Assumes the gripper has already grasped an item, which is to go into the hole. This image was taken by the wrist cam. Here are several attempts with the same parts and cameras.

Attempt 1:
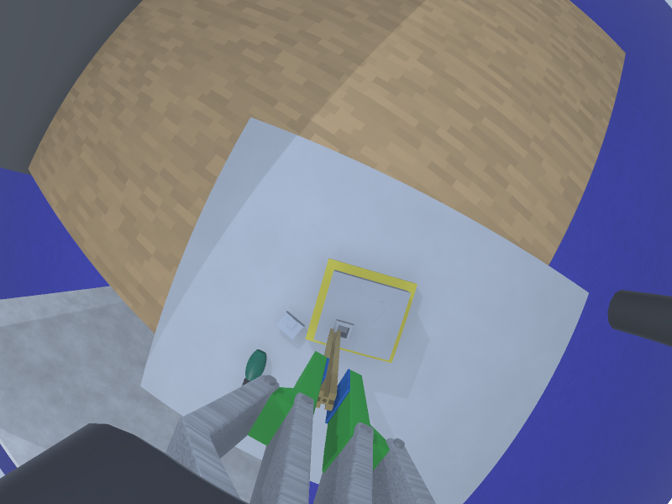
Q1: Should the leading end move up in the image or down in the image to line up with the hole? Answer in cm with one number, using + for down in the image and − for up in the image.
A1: -0.27

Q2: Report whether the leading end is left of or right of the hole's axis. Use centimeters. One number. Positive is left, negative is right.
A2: 0.76

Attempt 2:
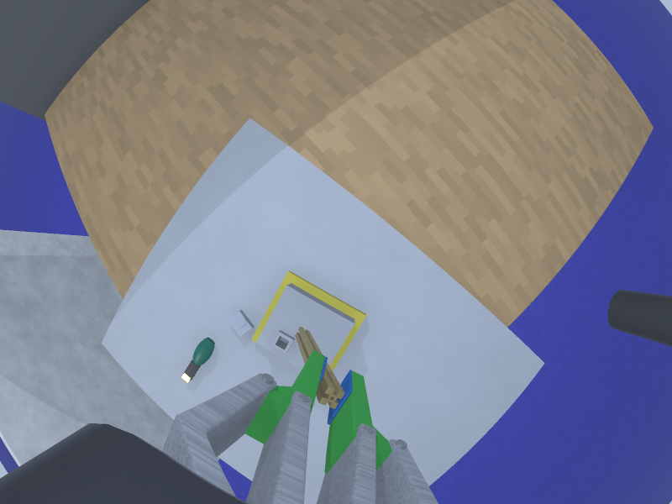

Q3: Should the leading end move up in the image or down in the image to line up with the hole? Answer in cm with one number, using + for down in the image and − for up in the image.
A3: 1.41

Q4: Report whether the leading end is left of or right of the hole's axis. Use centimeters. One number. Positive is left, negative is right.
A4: -2.20

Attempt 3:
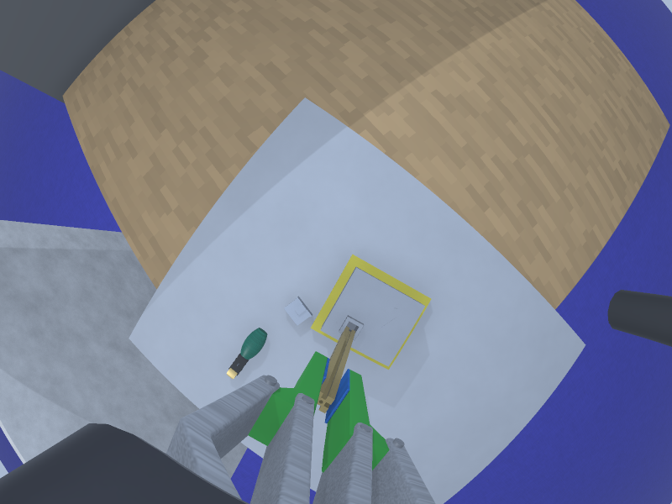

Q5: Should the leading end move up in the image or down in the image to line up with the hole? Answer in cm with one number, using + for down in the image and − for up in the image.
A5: -0.39

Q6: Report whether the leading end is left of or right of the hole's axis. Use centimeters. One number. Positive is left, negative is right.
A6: 0.27

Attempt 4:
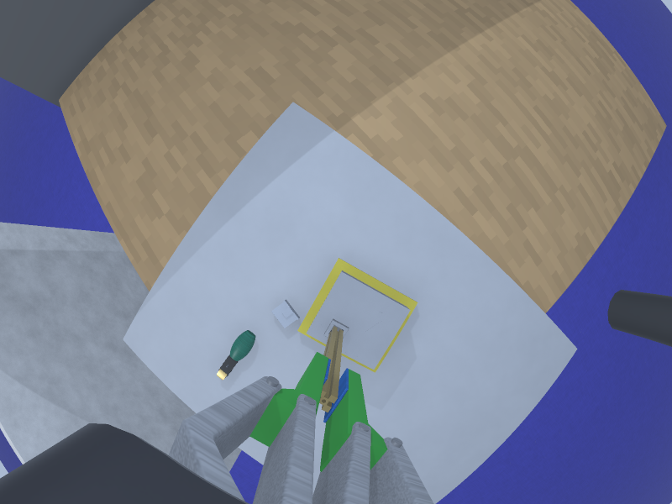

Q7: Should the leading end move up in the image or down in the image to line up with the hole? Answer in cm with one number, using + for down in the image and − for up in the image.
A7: 0.00

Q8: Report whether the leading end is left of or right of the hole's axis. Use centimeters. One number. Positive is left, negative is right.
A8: 0.00

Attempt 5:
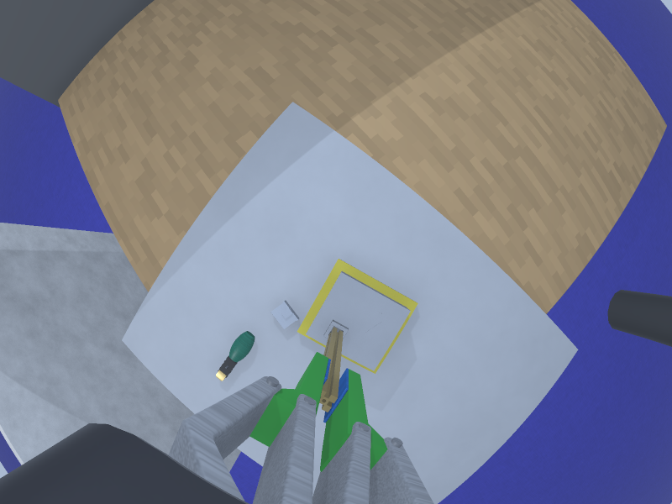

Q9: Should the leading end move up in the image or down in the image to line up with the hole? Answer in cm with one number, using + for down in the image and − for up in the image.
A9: -0.04

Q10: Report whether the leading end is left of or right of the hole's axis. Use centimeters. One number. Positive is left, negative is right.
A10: 0.00

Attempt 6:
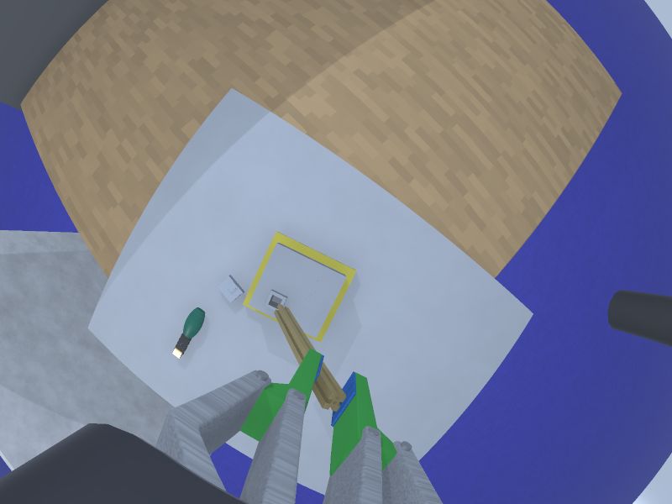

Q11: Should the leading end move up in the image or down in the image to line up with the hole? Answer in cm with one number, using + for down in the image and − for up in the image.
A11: -0.34

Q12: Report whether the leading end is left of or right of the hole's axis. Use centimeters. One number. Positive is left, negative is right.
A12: -0.88

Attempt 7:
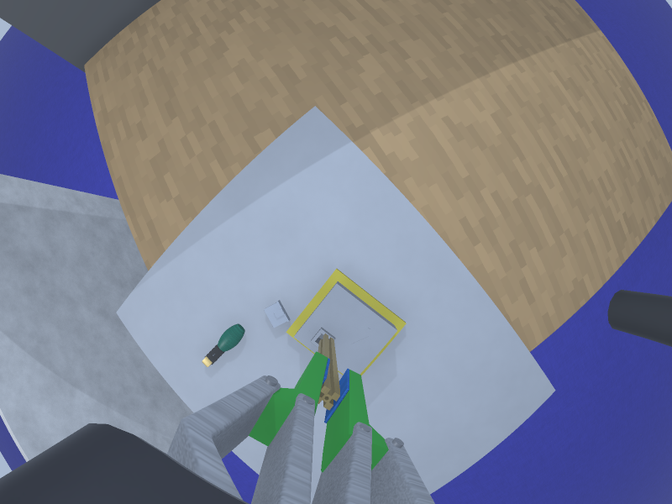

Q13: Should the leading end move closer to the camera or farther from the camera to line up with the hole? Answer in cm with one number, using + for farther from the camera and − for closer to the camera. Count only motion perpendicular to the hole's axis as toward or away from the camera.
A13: 0.44

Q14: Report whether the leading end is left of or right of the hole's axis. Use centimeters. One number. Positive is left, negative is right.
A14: -0.34

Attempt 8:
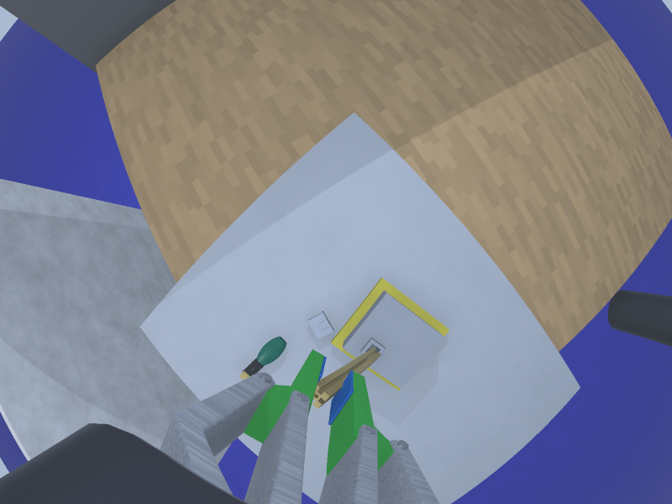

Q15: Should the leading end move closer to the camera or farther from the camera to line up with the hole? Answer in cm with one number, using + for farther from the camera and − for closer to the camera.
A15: 0.02

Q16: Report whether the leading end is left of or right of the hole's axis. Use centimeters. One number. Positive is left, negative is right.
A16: 0.01
